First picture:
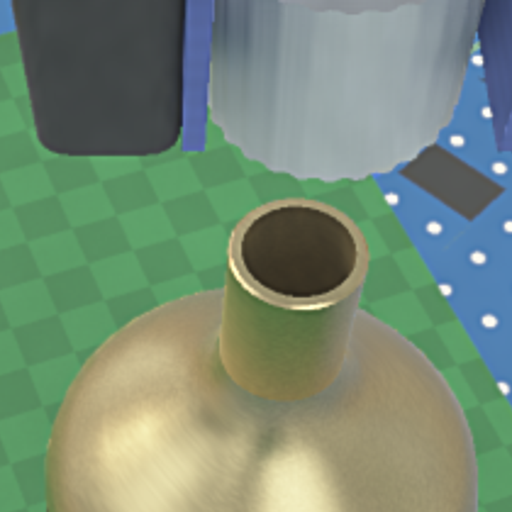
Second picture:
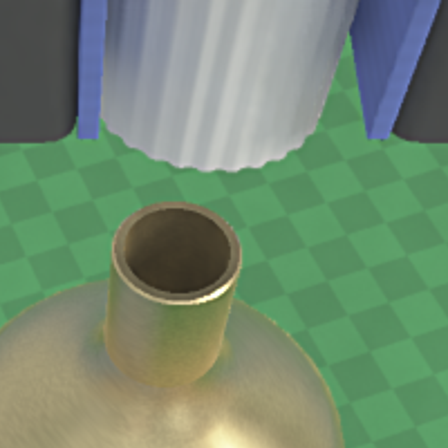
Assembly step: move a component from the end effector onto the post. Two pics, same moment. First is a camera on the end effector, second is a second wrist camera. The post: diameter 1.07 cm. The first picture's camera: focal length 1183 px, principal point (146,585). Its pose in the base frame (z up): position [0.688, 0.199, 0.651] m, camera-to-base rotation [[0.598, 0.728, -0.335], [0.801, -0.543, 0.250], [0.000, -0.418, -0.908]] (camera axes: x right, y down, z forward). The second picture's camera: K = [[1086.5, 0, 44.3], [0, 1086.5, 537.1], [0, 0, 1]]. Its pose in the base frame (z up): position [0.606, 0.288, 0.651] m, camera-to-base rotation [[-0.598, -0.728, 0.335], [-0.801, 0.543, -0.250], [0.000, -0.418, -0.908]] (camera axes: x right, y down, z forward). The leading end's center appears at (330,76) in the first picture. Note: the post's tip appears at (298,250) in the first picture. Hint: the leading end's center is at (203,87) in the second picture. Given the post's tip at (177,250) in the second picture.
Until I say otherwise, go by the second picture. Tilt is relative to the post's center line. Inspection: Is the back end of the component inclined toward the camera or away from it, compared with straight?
The back end is inclined 4.7° away from the camera.
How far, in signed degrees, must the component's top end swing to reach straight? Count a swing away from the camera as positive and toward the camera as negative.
-4.7°
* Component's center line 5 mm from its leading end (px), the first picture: (337,12)
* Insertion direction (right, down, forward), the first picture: [0.00, 0.42, 0.91]
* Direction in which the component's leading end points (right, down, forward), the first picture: [0.05, 0.35, 0.94]
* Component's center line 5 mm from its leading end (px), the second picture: (217,20)
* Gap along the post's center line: 16 mm
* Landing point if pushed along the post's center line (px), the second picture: (176,247)
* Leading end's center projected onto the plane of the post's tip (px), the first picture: (299,253)
